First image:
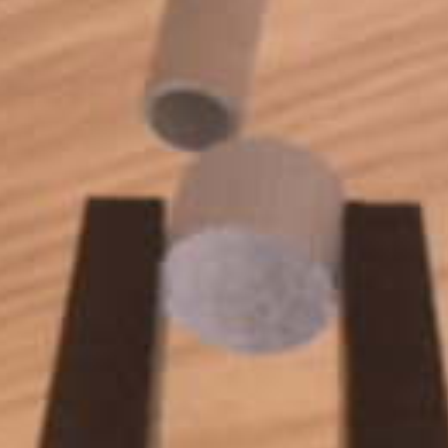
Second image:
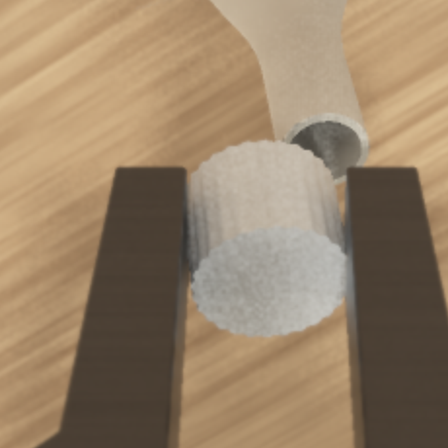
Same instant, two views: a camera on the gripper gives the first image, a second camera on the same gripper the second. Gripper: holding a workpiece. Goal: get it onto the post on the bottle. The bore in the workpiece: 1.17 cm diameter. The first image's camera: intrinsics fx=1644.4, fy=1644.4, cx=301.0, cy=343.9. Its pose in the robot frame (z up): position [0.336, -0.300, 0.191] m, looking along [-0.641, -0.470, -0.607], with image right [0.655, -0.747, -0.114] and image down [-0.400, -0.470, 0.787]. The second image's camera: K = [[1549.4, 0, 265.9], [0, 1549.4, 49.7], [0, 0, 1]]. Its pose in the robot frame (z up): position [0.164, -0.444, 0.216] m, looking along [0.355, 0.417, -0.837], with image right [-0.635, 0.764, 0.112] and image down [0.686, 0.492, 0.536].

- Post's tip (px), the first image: (190, 121)
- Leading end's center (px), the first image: (263, 202)
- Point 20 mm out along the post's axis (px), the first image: (157, 271)
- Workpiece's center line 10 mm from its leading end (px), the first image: (250, 272)
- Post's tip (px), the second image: (324, 151)
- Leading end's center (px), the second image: (259, 196)
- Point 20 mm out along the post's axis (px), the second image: (352, 264)
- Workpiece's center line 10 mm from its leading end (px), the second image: (269, 263)
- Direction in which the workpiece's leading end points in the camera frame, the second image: [-0.11, -0.63, 0.77]
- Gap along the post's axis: 8.9 mm
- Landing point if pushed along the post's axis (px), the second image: (250, 148)
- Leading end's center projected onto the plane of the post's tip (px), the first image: (274, 138)
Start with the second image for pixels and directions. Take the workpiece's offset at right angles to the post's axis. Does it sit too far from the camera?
No.
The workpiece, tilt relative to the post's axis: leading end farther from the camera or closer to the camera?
Closer
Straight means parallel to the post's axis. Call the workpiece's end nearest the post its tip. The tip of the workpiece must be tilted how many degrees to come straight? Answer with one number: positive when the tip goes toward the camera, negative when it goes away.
-6°
